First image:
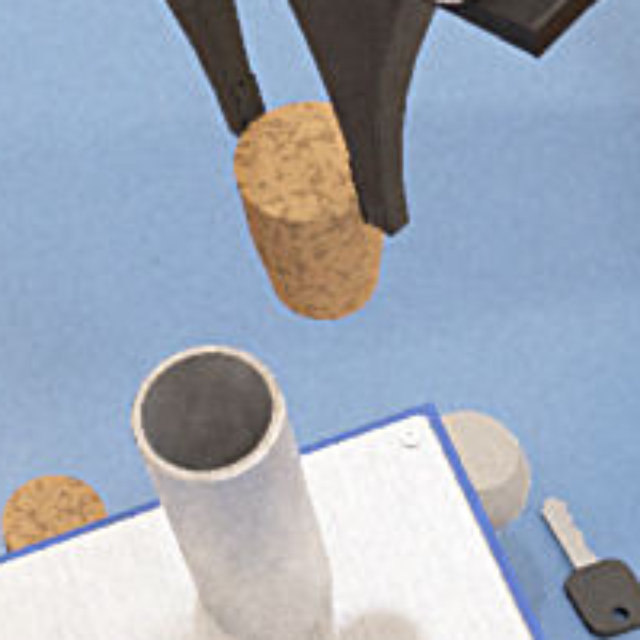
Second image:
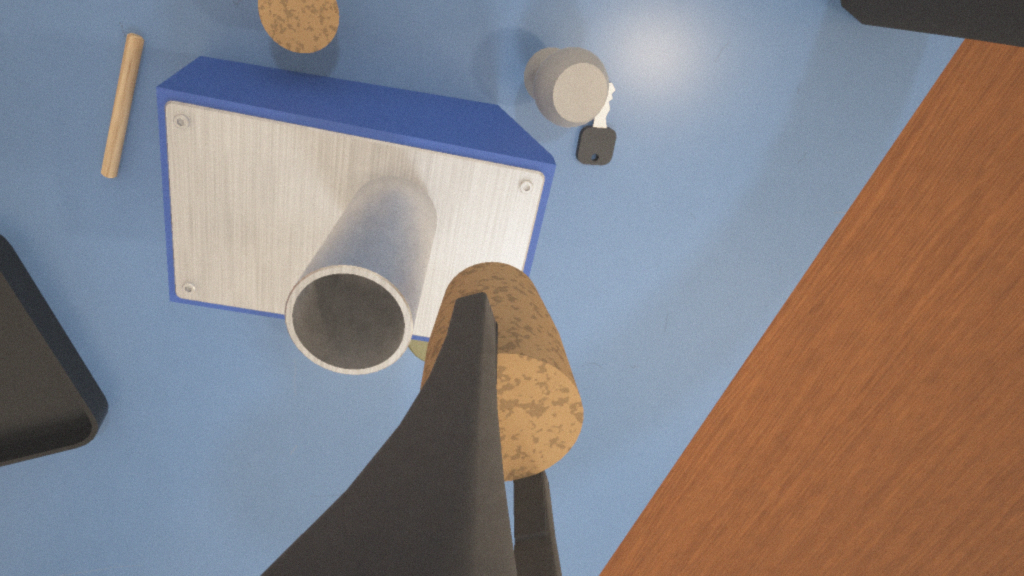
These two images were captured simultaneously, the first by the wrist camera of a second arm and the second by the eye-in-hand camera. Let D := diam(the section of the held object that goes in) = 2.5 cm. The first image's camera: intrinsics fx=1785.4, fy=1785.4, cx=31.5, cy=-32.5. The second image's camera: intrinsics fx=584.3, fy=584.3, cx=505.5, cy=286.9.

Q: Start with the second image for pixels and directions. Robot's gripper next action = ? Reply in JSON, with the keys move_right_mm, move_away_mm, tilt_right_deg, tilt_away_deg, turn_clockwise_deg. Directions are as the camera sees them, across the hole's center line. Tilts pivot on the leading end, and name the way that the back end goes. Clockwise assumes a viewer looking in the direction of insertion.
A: {"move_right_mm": -29.3, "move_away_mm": 16.5, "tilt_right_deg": -3, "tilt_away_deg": -2, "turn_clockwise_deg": 0}
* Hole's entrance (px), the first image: [206, 410]
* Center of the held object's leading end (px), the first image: [324, 274]
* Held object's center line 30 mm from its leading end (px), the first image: [310, 180]
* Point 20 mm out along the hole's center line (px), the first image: [185, 352]
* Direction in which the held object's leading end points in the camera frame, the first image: [0.20, 0.68, 0.70]
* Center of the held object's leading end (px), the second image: [491, 304]
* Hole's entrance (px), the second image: [348, 323]
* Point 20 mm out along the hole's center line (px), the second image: [327, 374]
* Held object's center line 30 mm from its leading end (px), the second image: [498, 396]
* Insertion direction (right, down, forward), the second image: [-0.02, -0.45, 0.89]
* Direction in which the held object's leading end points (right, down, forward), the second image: [-0.06, -0.49, 0.87]
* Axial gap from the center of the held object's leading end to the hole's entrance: 7.2 mm
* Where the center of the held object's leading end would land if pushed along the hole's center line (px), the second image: [491, 289]
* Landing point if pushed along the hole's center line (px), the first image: [329, 295]
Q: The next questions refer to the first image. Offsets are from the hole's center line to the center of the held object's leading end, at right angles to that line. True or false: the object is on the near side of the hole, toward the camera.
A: False
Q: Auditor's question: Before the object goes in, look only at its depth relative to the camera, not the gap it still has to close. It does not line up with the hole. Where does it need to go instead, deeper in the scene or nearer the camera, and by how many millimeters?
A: Nearer the camera, 17.4 mm
